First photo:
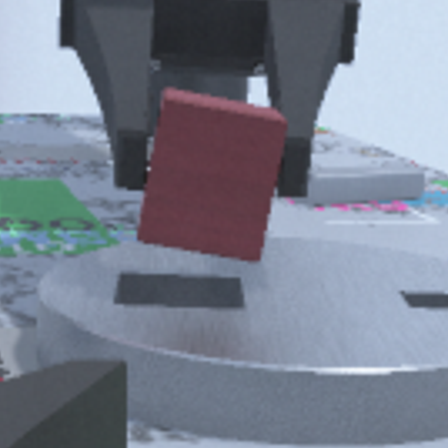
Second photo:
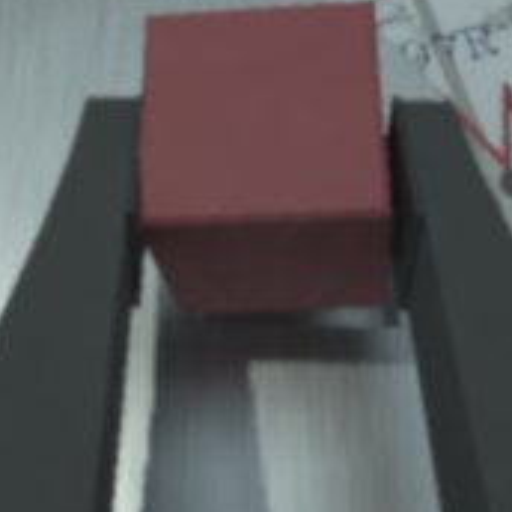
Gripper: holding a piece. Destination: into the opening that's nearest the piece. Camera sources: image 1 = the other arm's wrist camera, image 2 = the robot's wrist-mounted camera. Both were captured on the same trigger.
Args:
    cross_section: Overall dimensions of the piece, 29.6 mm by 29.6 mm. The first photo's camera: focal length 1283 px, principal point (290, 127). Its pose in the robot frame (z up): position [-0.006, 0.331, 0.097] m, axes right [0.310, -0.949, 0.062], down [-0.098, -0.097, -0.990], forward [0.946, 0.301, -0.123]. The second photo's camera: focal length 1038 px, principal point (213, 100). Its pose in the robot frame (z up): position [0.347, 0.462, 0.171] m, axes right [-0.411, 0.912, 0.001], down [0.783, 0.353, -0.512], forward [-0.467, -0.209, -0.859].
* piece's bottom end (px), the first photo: (196, 241)
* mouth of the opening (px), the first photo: (180, 290)
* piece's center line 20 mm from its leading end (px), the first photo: (211, 162)
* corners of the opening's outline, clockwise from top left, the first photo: (119, 272), (240, 277), (246, 309), (112, 304)
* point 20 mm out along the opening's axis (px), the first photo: (184, 210)
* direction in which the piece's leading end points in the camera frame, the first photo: [-0.19, 0.98, 0.08]
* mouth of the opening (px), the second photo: (298, 232)
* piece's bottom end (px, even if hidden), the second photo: (281, 216)
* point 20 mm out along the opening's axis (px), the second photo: (308, 176)
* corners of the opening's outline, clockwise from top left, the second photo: (205, 144), (389, 149), (401, 328), (199, 322)
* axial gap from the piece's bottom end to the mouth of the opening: 12 mm
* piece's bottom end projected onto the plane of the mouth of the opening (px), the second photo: (277, 246)
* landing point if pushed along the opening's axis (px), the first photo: (194, 288)

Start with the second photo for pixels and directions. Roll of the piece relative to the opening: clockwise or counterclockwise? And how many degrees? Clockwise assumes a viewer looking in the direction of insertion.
1 degree counterclockwise

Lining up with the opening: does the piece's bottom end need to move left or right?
right

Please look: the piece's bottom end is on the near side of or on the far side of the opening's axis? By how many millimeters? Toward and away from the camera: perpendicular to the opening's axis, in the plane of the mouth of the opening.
3 mm to the near side

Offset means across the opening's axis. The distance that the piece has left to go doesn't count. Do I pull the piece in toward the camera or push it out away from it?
Push it out away from the camera, 3 mm.

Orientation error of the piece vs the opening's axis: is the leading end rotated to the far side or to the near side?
far side

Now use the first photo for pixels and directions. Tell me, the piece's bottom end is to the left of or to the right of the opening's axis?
right
